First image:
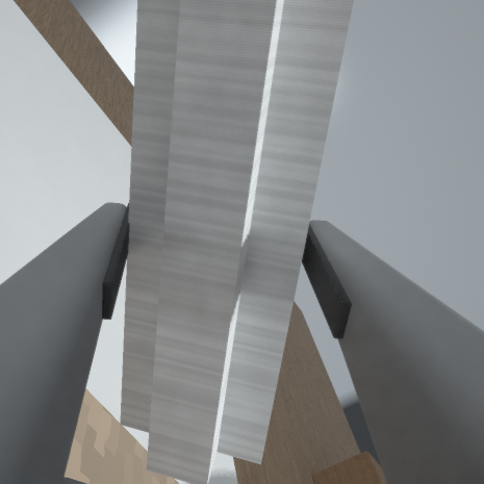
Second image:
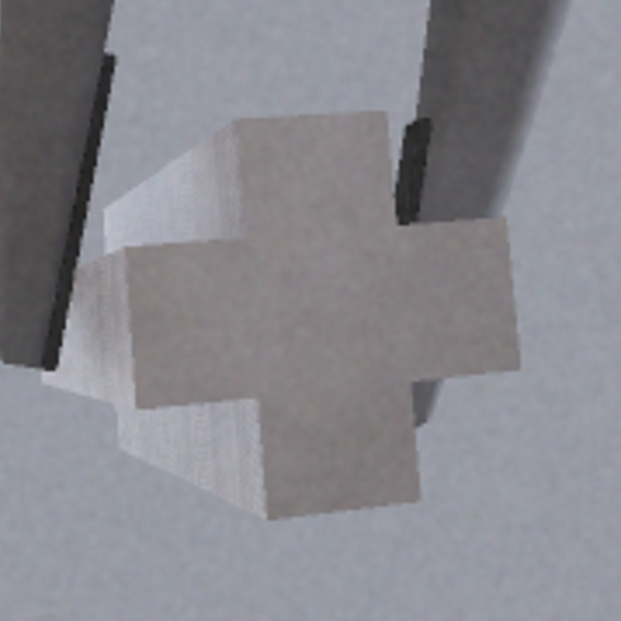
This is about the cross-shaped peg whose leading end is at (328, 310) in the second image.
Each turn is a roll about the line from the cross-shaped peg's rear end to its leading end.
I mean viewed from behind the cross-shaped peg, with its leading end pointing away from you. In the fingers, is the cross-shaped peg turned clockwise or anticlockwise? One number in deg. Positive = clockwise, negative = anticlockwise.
15
